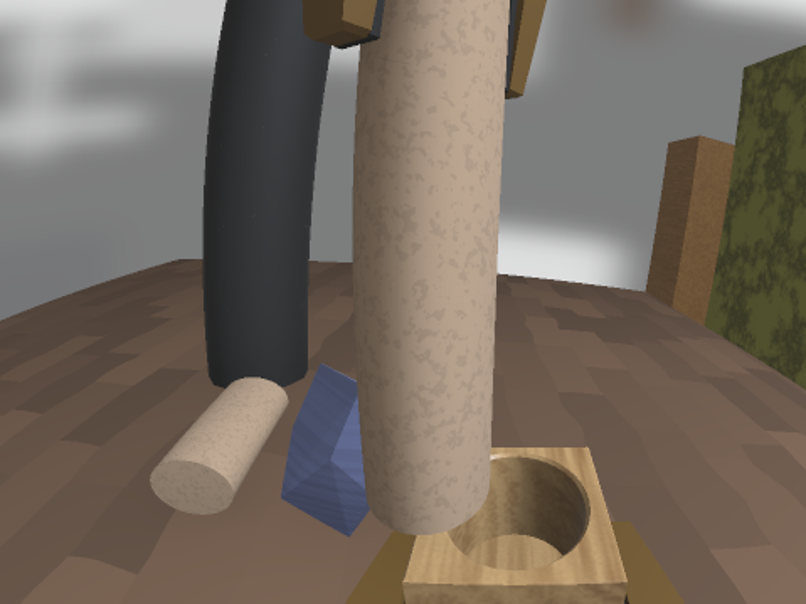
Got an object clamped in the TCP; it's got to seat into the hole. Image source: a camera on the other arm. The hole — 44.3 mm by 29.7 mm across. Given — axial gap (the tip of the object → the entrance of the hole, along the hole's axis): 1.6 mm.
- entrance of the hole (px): (514, 500)
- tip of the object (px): (428, 480)
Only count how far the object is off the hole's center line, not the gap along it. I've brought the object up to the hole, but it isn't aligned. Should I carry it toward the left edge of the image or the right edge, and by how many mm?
The right edge, 18.2 mm
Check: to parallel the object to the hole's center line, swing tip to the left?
no
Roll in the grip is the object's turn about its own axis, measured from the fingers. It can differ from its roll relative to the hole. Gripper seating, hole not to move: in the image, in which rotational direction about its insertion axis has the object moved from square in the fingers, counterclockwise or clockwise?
Counterclockwise
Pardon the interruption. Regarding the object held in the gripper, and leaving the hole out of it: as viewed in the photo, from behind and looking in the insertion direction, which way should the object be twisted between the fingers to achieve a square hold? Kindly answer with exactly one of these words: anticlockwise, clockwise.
clockwise
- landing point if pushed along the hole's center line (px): (429, 486)
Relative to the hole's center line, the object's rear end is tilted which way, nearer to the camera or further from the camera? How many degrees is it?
0°
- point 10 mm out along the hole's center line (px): (514, 458)
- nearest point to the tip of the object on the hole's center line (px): (514, 494)
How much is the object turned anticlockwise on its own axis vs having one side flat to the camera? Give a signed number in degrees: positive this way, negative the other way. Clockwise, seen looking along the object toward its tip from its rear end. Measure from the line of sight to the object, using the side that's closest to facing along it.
-7
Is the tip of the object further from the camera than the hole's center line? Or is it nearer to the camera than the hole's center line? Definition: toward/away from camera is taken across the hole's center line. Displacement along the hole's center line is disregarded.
further
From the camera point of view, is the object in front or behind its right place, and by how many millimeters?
Behind, 7.6 mm
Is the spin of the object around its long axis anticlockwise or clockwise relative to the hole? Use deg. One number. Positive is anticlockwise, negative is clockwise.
3
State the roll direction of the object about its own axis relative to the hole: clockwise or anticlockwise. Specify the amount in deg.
3° anticlockwise
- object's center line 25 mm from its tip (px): (426, 370)
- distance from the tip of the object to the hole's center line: 19.7 mm
